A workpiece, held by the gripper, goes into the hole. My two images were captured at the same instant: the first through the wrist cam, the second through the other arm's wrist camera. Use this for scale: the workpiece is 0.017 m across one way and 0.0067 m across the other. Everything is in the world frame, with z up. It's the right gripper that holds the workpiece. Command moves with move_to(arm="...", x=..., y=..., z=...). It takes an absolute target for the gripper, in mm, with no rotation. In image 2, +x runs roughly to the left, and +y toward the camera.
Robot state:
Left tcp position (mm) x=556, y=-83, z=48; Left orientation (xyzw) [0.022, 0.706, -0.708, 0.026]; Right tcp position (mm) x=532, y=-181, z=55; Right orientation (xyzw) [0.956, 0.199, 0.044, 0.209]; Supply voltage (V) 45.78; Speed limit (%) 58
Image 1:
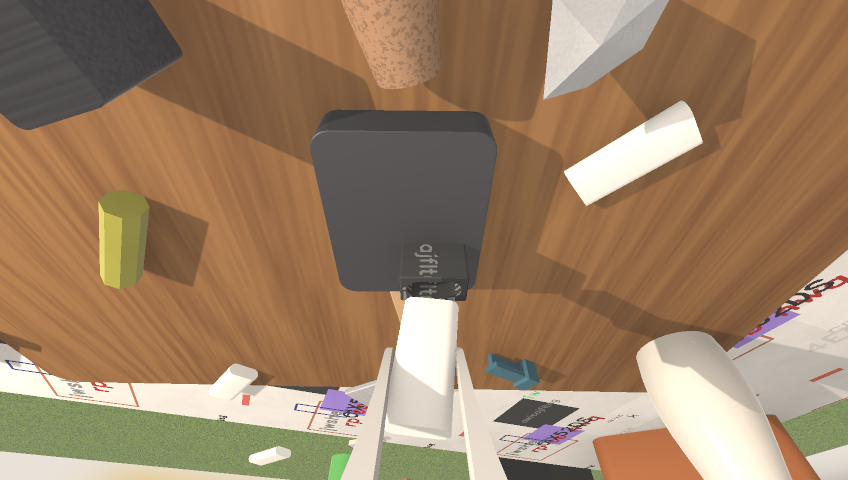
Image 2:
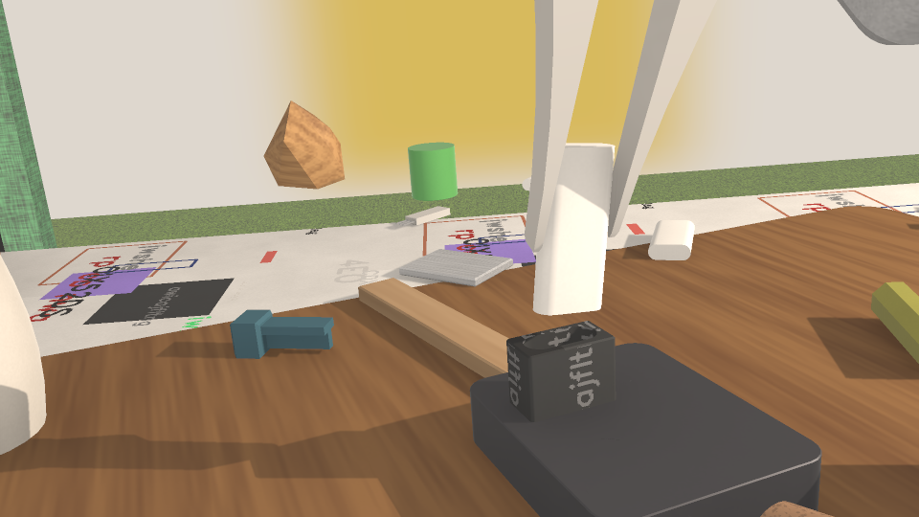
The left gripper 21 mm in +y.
move_to(arm="left", x=556, y=-62, z=48)
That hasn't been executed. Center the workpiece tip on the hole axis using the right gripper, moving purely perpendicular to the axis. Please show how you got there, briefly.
Now at x=532, y=-181, z=55
Move by x=2, y=-2, z=0
x: 532 + 2 = 534
y: -181 - 2 = -183
z: 55 + 0 = 55
=> move_to(arm="right", x=534, y=-183, z=55)
